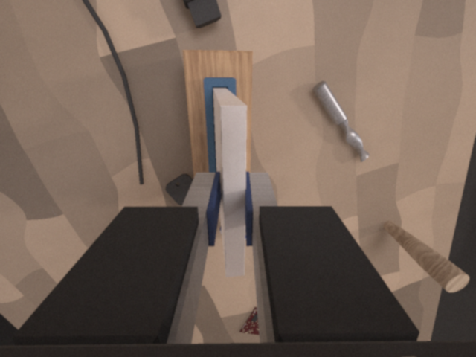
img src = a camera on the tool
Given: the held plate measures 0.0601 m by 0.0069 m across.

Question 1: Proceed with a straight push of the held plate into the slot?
Yes. It's lined up and straight, so push it straight in.
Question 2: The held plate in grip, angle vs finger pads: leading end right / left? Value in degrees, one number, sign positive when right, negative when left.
-7
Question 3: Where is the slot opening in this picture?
(221, 141)
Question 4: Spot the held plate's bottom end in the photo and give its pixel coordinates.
(221, 141)
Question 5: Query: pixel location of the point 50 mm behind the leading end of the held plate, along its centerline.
(227, 173)
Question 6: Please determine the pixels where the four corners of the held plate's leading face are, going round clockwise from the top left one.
(213, 88), (225, 87), (227, 185), (217, 185)
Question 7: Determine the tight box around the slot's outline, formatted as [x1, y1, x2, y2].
[212, 87, 229, 186]
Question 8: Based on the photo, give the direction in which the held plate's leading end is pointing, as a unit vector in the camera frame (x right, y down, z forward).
[-0.14, -0.41, 0.90]
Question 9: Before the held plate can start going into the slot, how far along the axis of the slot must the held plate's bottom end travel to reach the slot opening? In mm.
0 mm
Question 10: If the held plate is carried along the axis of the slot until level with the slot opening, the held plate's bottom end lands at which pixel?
(221, 140)
